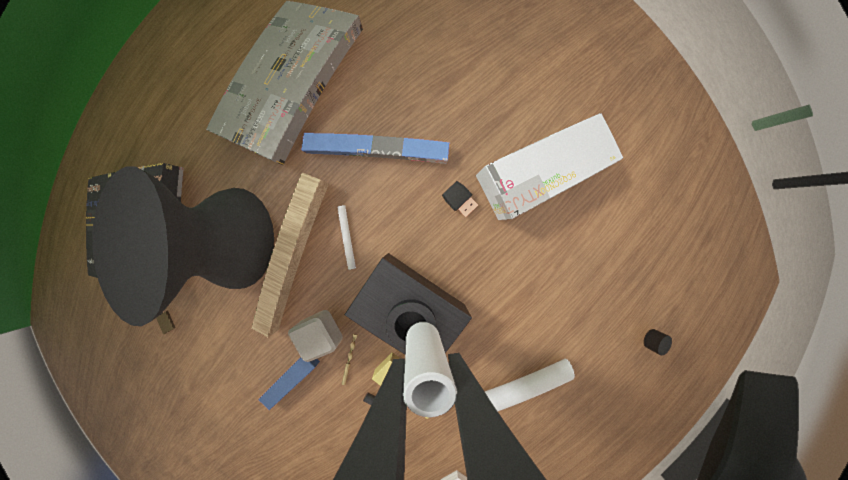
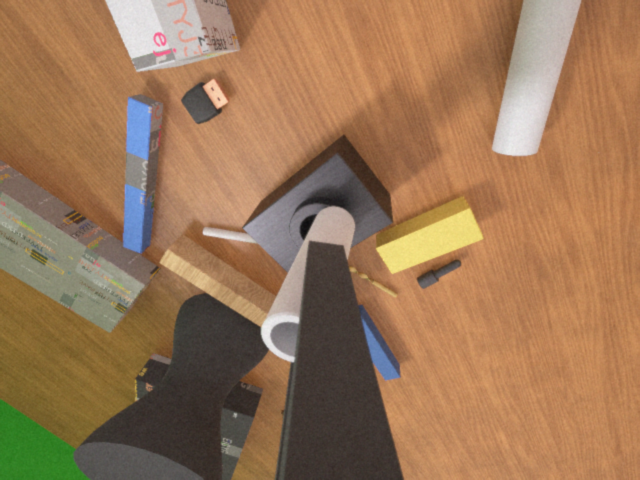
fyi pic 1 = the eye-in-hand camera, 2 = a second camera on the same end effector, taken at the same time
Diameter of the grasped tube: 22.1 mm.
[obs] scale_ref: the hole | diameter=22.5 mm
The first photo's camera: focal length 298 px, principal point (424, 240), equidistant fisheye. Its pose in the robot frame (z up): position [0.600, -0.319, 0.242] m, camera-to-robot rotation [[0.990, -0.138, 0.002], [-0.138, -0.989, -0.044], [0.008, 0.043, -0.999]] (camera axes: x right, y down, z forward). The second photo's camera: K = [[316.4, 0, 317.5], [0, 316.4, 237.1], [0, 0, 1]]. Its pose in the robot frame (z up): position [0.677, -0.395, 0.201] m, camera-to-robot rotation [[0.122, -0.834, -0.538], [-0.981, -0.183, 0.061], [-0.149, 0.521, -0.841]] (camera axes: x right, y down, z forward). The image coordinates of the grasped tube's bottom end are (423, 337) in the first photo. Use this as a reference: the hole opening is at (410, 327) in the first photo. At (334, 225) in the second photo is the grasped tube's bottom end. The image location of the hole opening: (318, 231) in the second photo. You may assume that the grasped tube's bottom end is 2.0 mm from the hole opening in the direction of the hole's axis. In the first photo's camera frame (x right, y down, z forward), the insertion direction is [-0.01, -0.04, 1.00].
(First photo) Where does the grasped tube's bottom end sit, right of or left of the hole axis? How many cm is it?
right, 0.8 cm
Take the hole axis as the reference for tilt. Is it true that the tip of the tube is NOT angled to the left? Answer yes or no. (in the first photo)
no
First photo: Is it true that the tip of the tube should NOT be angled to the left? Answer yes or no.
yes
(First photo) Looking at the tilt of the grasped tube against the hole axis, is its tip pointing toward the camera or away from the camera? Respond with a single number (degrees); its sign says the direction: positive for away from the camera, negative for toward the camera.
3.9
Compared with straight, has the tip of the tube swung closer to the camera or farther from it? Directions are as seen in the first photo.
farther
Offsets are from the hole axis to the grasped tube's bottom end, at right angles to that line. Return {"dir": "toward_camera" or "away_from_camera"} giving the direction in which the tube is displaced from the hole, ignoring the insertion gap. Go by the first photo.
{"dir": "away_from_camera"}
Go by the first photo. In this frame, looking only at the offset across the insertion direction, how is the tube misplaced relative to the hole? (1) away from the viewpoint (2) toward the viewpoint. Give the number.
1
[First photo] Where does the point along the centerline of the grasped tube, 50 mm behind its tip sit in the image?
(426, 366)
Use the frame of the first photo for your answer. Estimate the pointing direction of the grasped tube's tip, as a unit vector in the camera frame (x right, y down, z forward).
[-0.04, 0.02, 1.00]
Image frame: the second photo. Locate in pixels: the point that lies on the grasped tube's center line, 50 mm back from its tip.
(315, 279)
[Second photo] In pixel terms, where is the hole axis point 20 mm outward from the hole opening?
(313, 251)
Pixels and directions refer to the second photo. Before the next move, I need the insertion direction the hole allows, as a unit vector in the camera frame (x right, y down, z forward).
[0.15, -0.52, 0.84]
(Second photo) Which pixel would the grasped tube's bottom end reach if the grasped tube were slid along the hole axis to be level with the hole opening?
(335, 223)
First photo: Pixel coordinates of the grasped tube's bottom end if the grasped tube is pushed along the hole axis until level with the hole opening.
(423, 336)
